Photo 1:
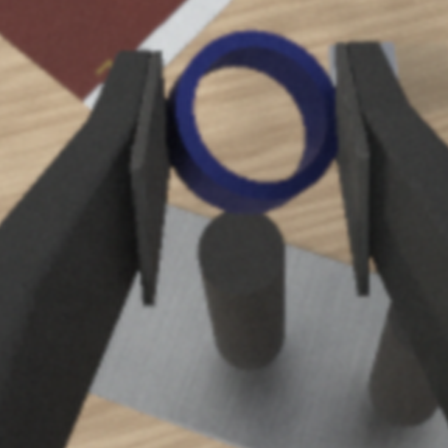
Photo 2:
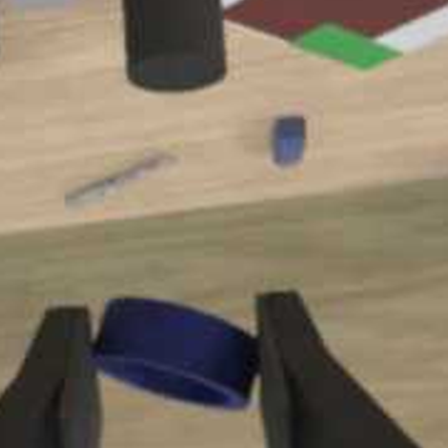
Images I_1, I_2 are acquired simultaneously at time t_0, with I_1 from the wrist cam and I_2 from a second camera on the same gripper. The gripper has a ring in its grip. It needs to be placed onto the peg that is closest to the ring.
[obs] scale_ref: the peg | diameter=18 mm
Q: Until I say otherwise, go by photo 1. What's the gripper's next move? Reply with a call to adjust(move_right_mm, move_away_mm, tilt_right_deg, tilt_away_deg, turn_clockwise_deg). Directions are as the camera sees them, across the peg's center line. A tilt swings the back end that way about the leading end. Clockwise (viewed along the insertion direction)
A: adjust(-2.1, -5.1, -19, 9, 0)
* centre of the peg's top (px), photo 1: [241, 250]
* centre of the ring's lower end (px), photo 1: [242, 130]
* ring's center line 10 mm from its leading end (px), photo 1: [261, 112]
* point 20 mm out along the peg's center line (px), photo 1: [237, 213]
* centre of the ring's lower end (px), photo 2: [184, 327]
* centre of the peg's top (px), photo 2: [177, 74]
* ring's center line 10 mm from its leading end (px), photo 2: [168, 381]
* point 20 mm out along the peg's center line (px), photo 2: [184, 183]
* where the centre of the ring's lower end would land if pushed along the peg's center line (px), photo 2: [168, 86]
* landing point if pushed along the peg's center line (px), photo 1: [249, 224]
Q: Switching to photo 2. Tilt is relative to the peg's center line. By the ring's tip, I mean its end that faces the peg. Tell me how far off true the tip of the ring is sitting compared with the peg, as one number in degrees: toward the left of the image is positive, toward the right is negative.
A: -20°
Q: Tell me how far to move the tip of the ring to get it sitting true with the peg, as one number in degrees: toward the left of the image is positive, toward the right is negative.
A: 20°
